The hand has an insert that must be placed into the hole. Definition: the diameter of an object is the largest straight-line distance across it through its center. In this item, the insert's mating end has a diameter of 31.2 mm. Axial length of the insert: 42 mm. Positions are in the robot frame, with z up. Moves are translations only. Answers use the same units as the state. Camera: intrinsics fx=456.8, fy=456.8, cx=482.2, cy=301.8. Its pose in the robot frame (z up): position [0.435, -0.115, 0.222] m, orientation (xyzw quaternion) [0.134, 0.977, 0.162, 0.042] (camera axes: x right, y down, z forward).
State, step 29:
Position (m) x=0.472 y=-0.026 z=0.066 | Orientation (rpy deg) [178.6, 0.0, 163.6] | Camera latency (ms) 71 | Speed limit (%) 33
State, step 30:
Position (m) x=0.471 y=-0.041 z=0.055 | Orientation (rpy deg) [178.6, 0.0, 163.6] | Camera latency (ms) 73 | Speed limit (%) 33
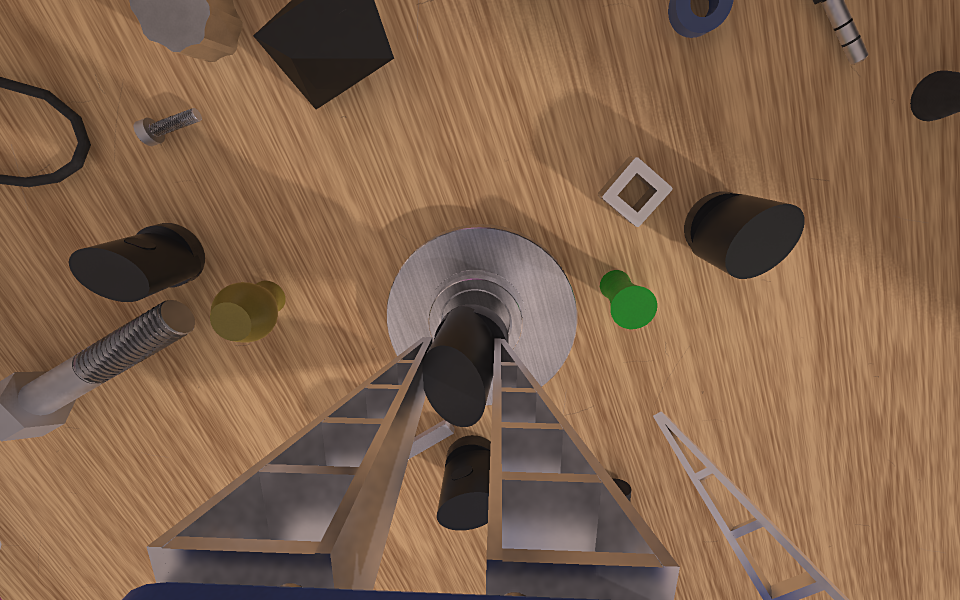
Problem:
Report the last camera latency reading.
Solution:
73 ms
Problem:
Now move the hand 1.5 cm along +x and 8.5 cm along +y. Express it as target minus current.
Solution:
x=0.015 y=0.085 z=0.000
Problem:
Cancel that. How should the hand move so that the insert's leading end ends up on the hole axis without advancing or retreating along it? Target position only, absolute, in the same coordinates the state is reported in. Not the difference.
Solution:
x=0.472 y=-0.039 z=0.055
